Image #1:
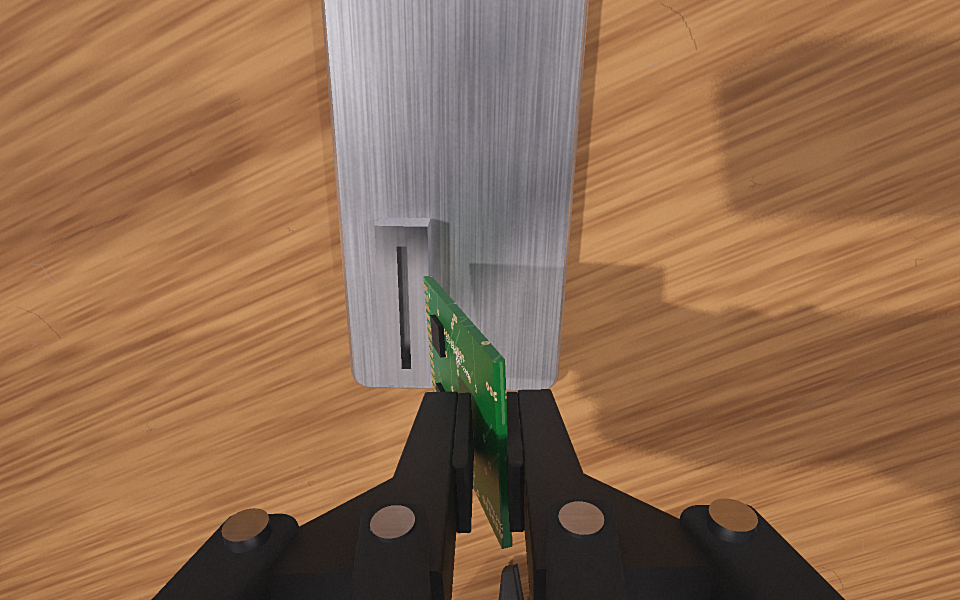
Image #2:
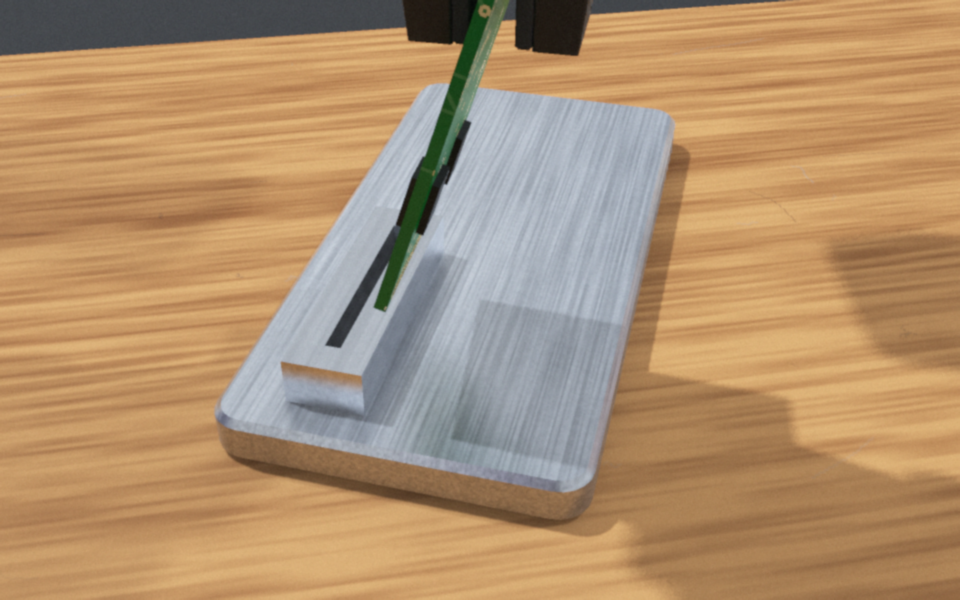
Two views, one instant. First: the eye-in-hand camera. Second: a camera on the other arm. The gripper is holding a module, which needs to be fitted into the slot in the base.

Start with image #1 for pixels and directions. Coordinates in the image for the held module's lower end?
(432, 342)
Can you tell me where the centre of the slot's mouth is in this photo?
(404, 310)
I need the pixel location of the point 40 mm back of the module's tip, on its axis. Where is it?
(489, 436)
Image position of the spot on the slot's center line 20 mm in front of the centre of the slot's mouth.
(389, 353)
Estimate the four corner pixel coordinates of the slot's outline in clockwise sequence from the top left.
(396, 246), (407, 246), (411, 368), (401, 368)
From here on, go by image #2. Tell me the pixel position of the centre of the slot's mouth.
(369, 282)
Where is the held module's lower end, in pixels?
(406, 253)
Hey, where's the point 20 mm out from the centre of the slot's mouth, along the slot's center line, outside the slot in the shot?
(360, 159)
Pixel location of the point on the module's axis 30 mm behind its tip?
(477, 51)
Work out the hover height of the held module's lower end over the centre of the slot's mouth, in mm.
8.5 mm
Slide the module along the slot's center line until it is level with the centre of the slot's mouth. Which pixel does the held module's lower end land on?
(408, 303)
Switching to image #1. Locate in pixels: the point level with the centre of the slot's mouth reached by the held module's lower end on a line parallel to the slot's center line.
(435, 324)
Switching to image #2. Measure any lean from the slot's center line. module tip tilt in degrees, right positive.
-18
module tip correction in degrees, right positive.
18
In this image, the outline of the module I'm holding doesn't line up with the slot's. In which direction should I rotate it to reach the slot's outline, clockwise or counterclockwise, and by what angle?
Clockwise, 3°.
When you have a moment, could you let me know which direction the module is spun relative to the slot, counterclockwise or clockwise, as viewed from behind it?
Counterclockwise
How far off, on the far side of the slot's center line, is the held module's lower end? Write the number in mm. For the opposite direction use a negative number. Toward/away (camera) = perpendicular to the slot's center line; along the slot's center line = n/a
-5.6
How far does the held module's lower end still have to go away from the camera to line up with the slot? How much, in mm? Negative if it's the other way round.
5.6
